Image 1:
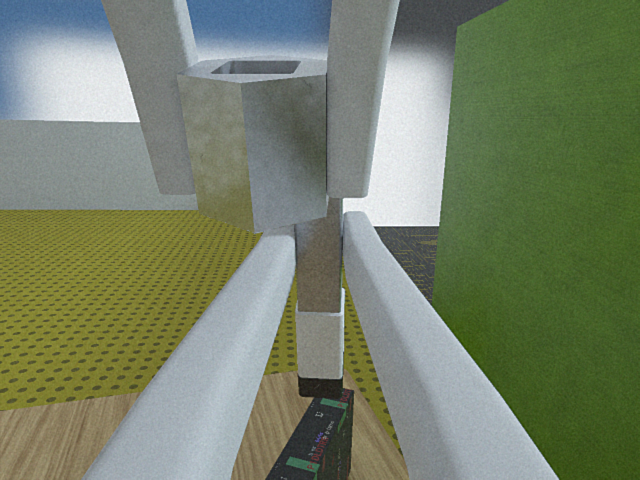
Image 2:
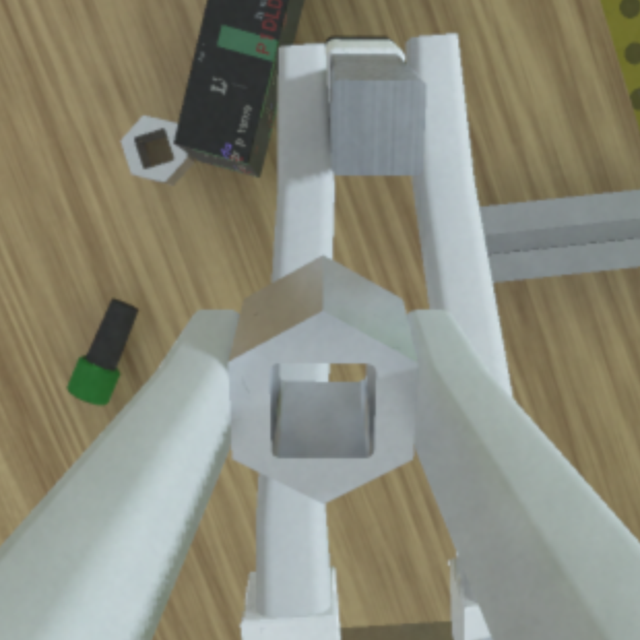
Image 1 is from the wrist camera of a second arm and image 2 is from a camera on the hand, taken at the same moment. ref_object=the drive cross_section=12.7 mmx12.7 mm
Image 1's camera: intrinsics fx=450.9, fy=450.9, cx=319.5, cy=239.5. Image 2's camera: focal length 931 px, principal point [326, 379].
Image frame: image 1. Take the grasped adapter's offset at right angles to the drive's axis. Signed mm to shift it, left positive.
-11.4 mm
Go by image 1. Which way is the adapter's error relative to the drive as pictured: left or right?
Left
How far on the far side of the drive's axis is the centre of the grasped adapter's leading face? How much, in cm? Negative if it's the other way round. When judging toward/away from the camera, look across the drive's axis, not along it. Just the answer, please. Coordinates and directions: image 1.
-2.95
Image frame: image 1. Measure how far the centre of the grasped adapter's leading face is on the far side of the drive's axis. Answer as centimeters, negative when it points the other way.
-2.95
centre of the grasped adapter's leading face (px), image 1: [268, 200]
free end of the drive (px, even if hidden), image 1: [318, 151]
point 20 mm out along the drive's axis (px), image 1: [317, 67]
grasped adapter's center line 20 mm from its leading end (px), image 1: [260, 93]
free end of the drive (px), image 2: [378, 128]
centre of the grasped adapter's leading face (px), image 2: [323, 341]
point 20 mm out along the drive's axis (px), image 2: [387, 154]
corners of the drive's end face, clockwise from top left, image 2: [332, 79], [427, 80], [422, 175], [331, 175]
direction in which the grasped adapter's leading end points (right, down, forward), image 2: [0.00, -0.40, 0.92]
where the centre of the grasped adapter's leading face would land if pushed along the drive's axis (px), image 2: [323, 339]
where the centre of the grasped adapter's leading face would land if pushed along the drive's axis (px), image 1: [268, 203]
